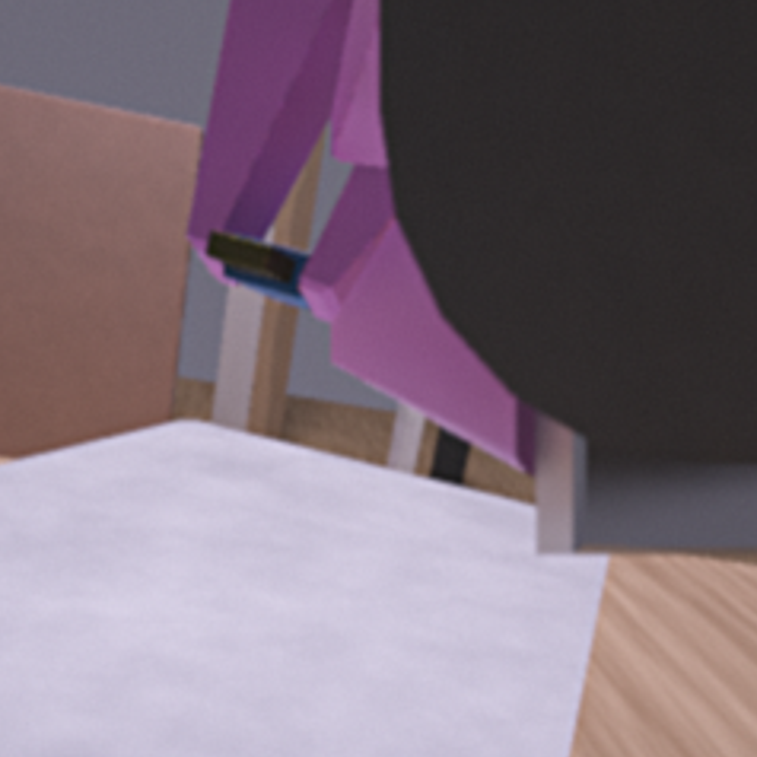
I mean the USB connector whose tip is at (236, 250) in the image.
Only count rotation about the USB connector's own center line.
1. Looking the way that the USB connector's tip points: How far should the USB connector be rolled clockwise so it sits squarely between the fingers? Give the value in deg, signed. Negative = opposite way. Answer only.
-4

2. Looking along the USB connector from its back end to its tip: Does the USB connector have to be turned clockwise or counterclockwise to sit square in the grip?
counterclockwise

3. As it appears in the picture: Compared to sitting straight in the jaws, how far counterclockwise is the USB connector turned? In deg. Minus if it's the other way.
4
